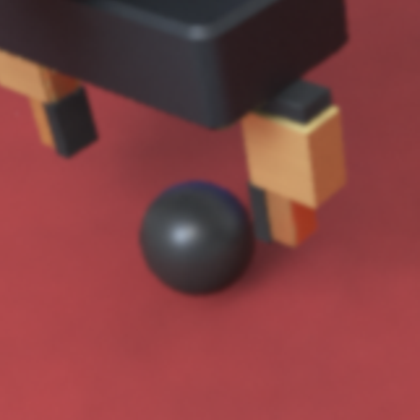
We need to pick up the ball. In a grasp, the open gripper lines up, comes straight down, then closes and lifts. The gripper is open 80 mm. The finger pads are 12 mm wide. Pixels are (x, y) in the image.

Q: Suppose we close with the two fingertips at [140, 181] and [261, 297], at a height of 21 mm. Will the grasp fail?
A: No.
